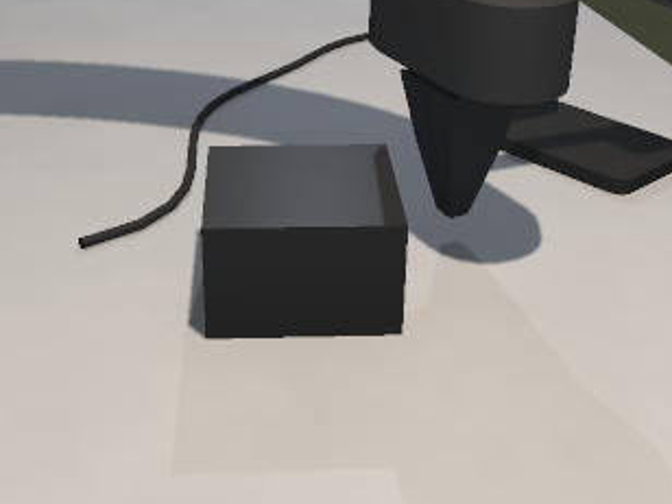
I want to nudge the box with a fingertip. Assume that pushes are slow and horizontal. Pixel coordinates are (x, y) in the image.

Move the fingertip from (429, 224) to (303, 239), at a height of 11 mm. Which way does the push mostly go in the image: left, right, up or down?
left

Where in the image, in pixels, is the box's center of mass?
(301, 236)

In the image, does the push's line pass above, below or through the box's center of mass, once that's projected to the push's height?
Above it

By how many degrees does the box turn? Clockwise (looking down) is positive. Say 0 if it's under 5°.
-34
